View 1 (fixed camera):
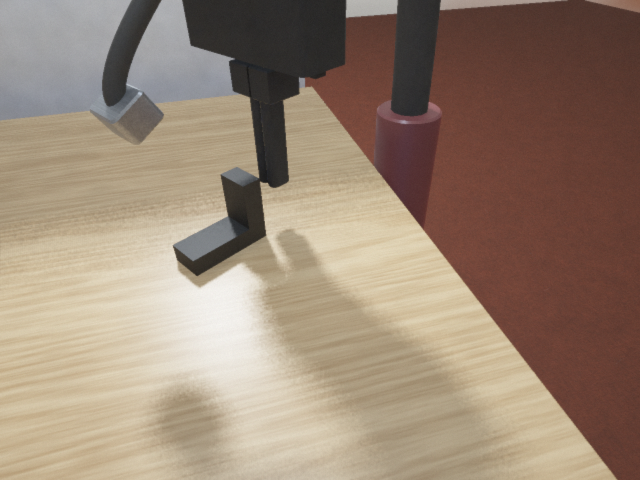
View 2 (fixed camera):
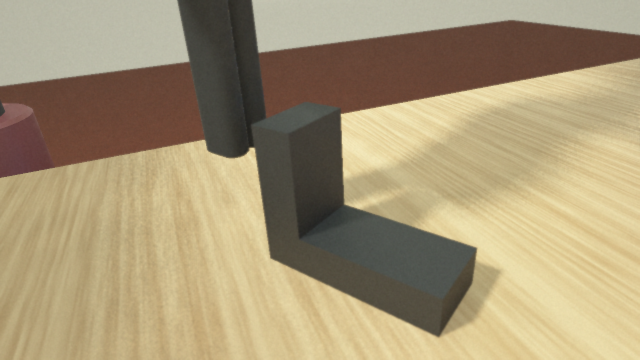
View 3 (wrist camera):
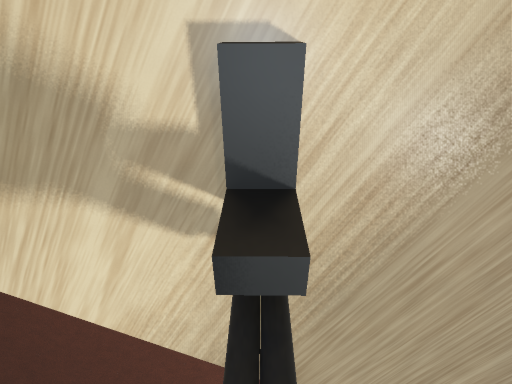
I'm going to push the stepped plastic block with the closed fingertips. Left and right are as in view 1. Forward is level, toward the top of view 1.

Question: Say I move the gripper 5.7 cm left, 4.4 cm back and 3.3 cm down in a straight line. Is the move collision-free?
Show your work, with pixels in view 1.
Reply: Path of the gripper's tip: (274, 180) to (211, 237)
Height above the table: 4.1 cm to 0.9 cm
After 2.1 cm, a finger hits the stepped plastic block at (254, 201).
Answer: No.
